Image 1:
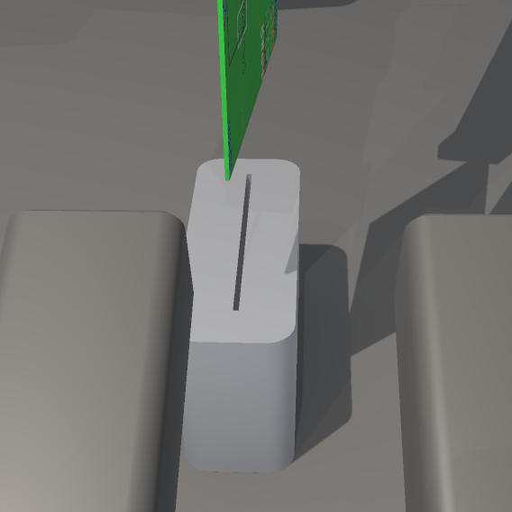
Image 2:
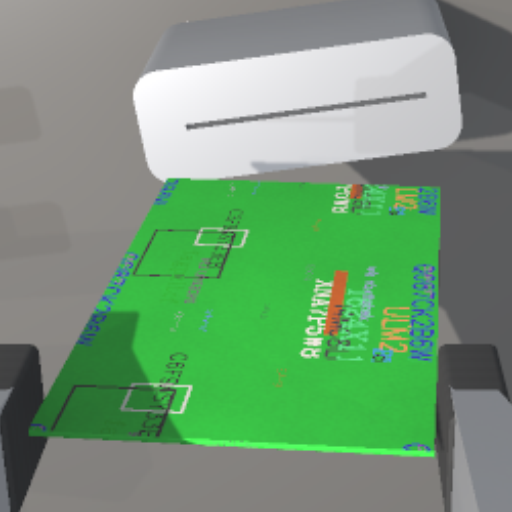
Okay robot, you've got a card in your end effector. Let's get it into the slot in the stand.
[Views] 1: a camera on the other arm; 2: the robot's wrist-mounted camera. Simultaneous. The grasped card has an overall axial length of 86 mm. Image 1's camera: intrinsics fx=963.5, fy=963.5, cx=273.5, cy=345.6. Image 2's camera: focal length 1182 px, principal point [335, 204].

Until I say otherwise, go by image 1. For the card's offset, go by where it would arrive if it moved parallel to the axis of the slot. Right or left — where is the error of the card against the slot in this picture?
Right

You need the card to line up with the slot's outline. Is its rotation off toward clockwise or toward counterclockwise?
It's off toward clockwise.

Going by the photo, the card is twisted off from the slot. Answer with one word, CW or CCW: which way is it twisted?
CW

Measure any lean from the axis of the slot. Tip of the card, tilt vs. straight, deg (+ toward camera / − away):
-5°
